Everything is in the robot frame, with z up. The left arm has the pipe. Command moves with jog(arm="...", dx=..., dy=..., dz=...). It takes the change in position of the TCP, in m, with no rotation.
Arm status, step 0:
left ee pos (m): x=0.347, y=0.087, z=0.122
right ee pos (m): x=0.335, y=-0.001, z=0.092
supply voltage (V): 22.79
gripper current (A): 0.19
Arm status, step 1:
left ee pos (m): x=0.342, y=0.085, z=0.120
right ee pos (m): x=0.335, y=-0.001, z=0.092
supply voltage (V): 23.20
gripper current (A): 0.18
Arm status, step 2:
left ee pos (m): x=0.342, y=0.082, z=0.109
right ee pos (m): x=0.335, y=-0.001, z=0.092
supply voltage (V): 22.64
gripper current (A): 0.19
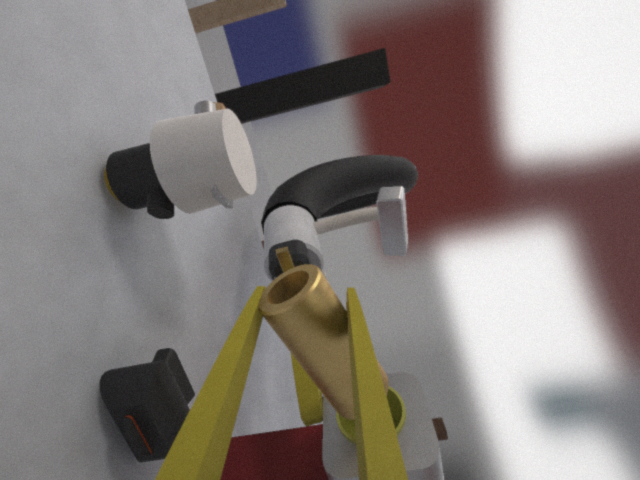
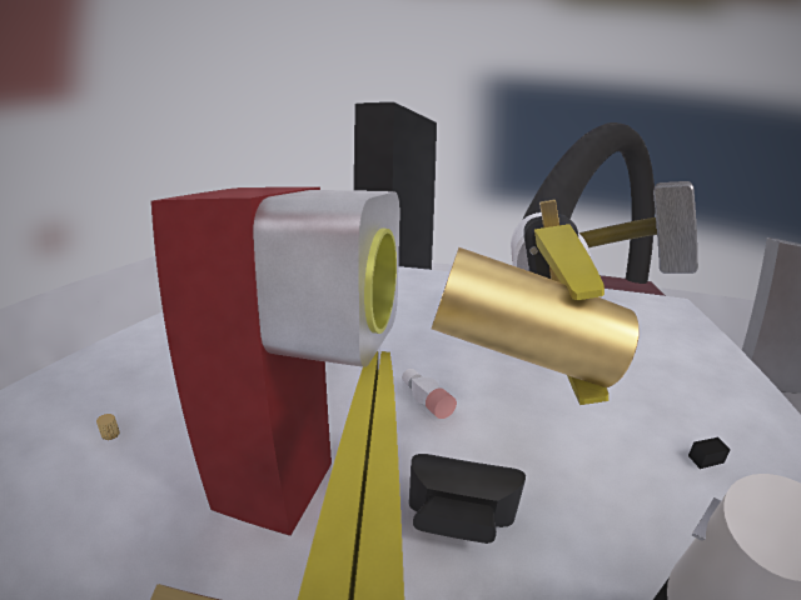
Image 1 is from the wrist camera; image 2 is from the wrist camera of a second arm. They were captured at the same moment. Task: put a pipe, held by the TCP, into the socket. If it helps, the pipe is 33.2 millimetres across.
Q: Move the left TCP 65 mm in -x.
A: jog(arm="left", dx=-0.065, dy=0.000, dz=0.000)
